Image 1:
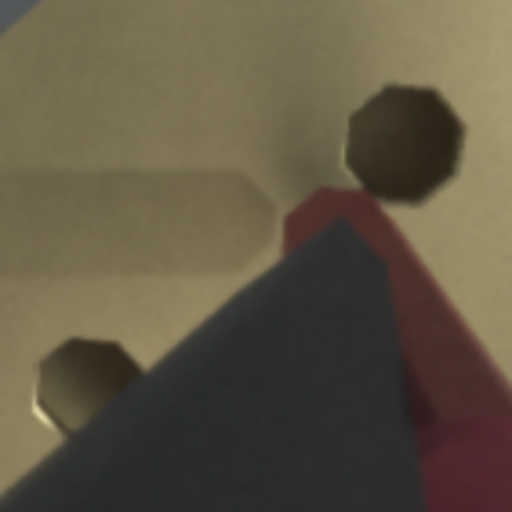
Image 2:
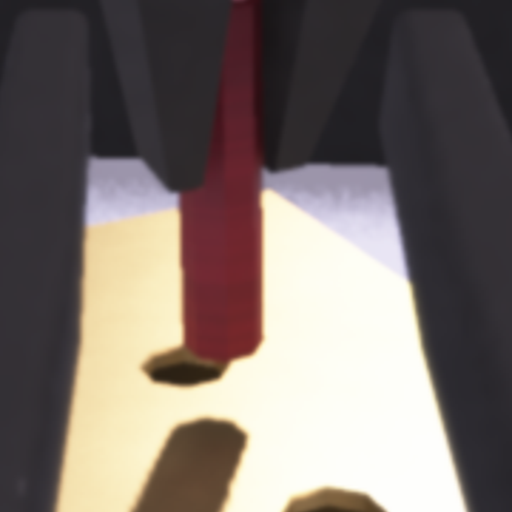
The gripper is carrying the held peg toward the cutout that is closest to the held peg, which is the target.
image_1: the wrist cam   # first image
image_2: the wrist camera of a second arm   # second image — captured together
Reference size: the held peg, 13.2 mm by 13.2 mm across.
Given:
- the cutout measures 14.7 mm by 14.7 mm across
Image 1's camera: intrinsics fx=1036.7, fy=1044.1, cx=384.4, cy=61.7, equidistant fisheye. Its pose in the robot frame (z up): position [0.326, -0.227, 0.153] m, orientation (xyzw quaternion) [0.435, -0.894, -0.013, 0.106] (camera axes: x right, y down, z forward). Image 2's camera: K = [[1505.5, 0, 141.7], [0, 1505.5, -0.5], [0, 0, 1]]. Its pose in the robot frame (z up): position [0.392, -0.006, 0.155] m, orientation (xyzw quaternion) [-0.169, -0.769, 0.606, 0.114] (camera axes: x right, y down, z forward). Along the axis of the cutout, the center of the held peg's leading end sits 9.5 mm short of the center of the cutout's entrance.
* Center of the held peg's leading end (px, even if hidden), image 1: [337, 240]
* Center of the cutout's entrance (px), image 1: [404, 146]
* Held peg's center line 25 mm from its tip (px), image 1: [372, 314]
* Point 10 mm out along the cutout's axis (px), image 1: [420, 162]
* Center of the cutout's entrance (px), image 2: [185, 365]
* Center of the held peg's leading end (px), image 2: [223, 347]
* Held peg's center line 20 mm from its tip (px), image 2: [221, 238]
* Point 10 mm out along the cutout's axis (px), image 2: [184, 314]
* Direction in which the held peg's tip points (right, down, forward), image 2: [0.03, 0.97, 0.24]
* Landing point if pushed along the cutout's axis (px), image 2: [224, 397]
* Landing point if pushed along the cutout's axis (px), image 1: [327, 219]
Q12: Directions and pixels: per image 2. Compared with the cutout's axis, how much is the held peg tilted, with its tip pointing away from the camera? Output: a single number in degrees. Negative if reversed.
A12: 0
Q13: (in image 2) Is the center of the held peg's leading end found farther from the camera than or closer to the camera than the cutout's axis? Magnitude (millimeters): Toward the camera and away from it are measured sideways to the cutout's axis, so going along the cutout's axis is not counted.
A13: 11.6 mm closer
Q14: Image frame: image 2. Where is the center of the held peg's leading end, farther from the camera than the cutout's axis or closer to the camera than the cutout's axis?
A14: Closer
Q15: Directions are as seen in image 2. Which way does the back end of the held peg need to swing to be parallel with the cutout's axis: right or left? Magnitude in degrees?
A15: 0°
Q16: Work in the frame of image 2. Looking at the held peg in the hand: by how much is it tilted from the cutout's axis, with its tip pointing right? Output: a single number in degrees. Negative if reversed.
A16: 0
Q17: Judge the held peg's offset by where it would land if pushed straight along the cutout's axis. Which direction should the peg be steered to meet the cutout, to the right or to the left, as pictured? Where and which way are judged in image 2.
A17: It should be steered to the left.
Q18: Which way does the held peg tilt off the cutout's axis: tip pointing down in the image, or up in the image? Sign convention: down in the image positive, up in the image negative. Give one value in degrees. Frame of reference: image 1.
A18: 0
